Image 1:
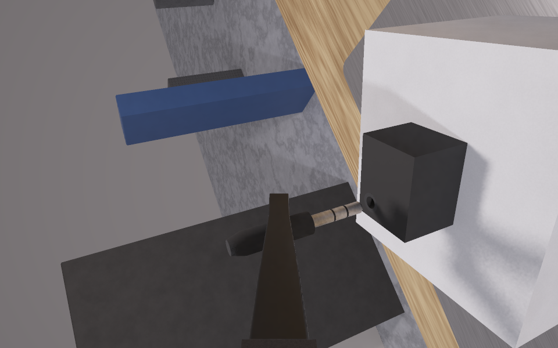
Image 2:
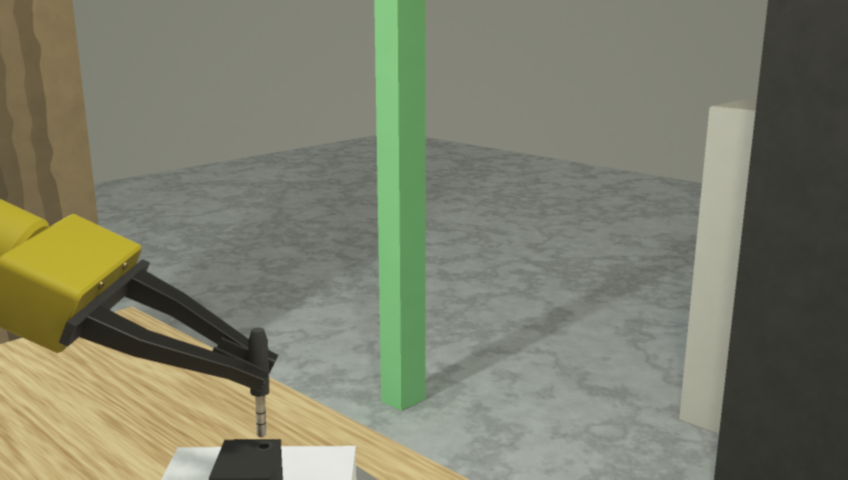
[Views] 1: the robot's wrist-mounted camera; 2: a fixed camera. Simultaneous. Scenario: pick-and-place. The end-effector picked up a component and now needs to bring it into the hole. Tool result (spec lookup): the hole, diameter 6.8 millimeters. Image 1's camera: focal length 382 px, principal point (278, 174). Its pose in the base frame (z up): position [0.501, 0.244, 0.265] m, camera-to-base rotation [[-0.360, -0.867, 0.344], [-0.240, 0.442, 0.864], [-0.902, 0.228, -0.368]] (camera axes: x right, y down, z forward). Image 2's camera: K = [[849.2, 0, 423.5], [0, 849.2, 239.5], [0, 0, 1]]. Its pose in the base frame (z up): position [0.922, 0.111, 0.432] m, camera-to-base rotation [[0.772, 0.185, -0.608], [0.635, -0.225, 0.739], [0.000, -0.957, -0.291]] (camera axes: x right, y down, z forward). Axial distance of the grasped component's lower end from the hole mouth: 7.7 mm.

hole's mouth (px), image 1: (370, 202)
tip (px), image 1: (359, 206)
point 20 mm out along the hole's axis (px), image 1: (338, 212)
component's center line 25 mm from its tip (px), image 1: (318, 219)
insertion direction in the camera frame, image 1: [0.90, -0.23, 0.37]
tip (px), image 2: (261, 435)
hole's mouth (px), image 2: (264, 446)
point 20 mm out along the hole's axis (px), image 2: (262, 418)
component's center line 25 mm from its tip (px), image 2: (260, 399)
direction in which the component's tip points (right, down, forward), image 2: [-0.02, 0.96, 0.28]
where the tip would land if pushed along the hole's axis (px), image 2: (262, 446)
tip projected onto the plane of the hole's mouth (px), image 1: (372, 202)
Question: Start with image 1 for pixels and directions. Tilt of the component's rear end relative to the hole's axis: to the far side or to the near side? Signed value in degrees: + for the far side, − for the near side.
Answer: 1
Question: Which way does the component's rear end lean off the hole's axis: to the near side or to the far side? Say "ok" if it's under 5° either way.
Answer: ok
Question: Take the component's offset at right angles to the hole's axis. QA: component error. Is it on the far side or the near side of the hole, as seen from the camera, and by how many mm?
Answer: Near side, 1.2 mm
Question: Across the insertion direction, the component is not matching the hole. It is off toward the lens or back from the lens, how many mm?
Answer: Toward the lens, 1.2 mm.
